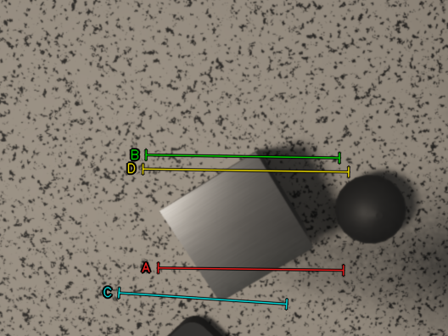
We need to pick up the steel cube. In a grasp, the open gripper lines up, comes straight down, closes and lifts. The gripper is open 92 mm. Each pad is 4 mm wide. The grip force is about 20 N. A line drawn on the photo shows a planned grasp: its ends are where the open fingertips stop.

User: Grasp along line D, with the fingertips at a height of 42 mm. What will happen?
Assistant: It slips out as the fingers close.
